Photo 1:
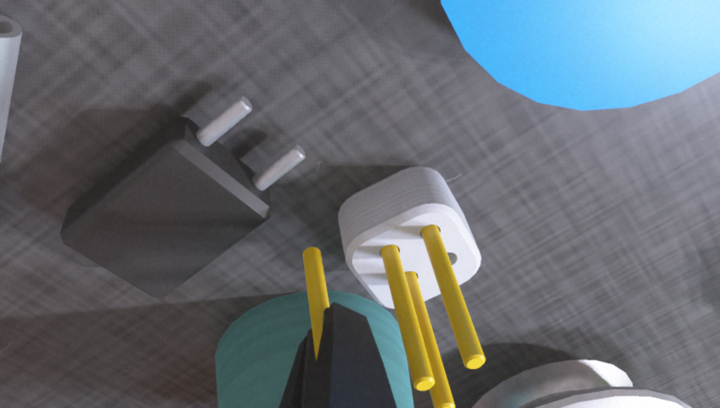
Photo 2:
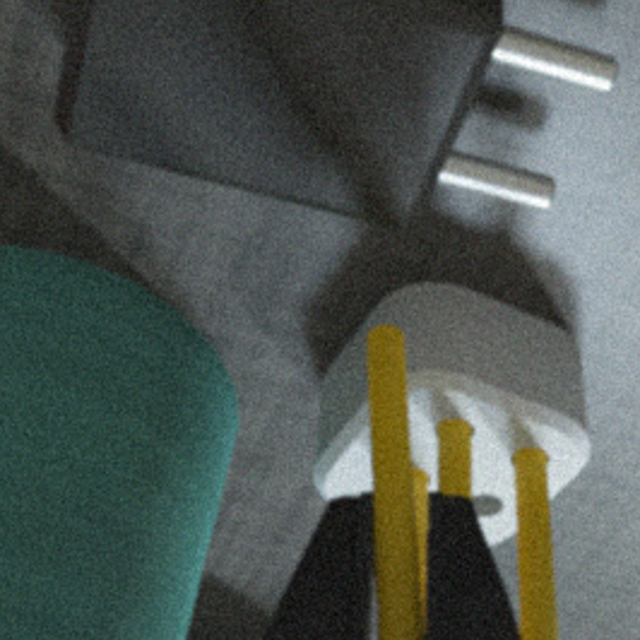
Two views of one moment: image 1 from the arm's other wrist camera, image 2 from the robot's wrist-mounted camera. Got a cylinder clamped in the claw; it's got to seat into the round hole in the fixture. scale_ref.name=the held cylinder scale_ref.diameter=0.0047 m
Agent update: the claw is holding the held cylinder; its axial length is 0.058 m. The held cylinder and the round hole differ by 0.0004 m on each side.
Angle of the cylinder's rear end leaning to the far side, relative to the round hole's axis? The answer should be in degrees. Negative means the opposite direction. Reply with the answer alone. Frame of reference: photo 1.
-5
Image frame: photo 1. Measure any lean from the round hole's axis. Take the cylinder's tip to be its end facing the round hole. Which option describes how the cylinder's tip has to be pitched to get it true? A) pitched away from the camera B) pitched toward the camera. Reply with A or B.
B
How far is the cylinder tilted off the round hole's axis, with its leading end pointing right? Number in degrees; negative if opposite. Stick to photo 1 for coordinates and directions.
-1
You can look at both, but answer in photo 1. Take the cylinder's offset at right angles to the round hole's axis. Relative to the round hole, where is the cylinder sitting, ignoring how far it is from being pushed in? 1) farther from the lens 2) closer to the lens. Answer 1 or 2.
2
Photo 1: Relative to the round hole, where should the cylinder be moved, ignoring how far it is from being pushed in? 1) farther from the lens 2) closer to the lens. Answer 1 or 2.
1
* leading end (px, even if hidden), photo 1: [311, 252]
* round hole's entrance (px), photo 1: [447, 259]
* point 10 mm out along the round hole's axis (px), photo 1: [456, 286]
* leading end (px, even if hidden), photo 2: [384, 335]
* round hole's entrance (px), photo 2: [484, 505]
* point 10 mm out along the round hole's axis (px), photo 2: [486, 565]
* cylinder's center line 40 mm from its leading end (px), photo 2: [399, 606]
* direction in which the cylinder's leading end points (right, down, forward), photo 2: [-0.08, -0.65, 0.76]
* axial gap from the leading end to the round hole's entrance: 0 mm
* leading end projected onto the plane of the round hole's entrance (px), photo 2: [385, 333]
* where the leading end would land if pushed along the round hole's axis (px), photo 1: [311, 252]
